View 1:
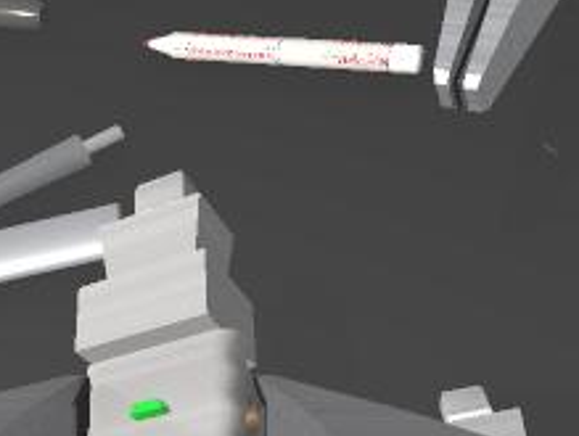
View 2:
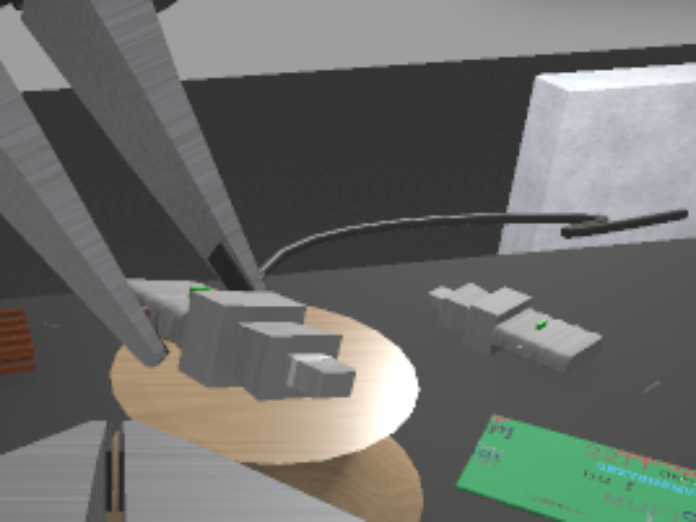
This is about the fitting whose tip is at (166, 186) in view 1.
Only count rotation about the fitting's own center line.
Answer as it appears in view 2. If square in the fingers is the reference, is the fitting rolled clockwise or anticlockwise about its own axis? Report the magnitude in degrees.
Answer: 28 deg clockwise

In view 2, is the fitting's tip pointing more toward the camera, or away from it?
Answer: toward

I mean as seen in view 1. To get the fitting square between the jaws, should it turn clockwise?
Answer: yes

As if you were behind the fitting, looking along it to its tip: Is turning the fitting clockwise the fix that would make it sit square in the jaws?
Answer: yes
